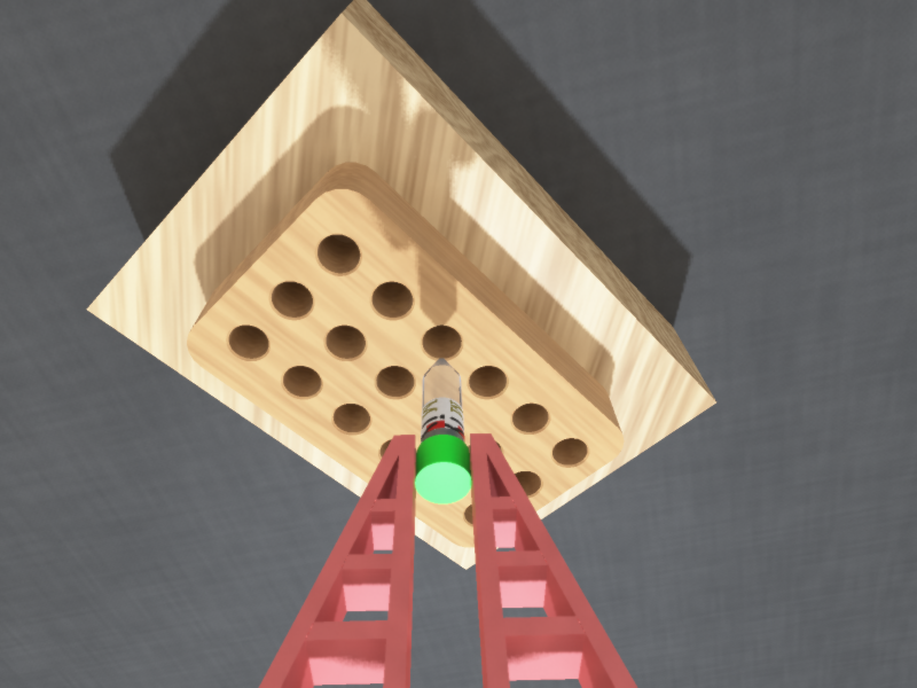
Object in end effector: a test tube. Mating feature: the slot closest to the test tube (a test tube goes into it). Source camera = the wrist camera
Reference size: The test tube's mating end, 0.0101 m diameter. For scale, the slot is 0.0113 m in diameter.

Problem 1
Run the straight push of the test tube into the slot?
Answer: Yes. It's lined up and straight, so push it straight in.

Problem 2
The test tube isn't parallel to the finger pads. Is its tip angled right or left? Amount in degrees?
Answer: 0 degrees
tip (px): (441, 361)
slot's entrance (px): (442, 343)
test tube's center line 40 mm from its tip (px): (443, 461)
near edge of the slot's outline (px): (441, 326)
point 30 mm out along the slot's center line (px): (443, 407)
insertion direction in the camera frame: [-0.02, -0.52, 0.85]
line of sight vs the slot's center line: 32 degrees
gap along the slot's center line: 9.5 mm
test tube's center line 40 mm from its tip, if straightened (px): (443, 461)
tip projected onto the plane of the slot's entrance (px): (441, 343)
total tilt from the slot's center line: 0 degrees
